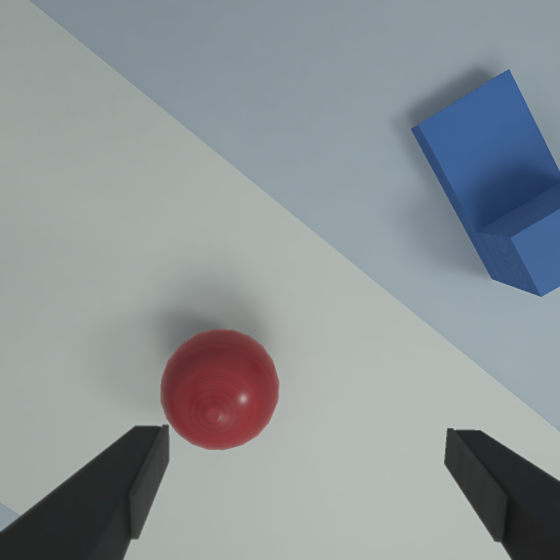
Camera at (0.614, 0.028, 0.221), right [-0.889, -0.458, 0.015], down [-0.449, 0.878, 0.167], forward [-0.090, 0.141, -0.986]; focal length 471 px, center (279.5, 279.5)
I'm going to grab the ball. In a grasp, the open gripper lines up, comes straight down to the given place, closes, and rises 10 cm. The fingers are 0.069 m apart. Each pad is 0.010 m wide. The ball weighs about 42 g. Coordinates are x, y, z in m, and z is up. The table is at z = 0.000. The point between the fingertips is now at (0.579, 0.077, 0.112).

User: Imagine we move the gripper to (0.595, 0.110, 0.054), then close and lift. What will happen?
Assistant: The fingers miss it, and close on air.

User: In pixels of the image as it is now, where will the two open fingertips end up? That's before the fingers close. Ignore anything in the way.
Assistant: (124, 420) and (308, 422)

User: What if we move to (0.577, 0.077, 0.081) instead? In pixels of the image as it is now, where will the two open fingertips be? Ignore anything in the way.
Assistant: (196, 395) and (415, 398)

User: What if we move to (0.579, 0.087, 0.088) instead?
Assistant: (172, 430) and (399, 432)

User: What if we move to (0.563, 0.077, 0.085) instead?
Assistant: (236, 420) and (459, 423)
